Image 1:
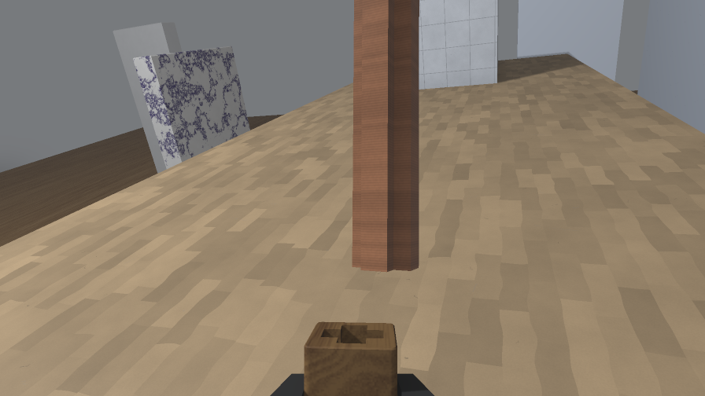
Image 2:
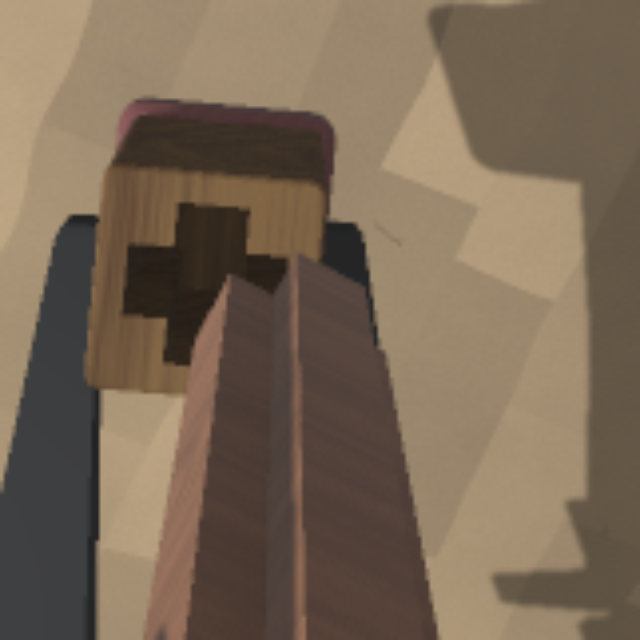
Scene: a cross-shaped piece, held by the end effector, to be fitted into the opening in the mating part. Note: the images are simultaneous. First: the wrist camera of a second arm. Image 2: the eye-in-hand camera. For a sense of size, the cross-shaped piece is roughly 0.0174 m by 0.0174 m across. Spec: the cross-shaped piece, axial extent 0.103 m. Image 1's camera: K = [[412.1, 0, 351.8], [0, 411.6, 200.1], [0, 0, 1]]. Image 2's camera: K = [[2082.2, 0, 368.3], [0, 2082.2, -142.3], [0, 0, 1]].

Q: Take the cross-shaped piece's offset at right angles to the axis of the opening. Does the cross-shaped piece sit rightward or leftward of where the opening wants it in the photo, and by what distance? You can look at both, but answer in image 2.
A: Rightward, 9.2 mm

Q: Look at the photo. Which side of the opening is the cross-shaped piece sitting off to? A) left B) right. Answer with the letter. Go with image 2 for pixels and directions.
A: B

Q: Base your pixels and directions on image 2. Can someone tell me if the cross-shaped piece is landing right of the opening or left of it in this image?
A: It's landing right of it.

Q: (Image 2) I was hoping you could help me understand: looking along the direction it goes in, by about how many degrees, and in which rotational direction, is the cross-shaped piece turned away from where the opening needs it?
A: 22° clockwise

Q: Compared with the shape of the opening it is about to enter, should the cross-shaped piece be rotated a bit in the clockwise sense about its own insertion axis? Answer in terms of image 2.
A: No

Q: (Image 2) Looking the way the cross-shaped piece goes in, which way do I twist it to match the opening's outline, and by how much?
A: Counterclockwise, 22°

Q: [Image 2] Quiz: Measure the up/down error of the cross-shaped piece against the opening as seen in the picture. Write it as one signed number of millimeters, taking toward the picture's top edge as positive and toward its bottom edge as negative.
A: -1.7 mm

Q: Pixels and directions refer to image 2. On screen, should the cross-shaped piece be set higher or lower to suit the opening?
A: higher
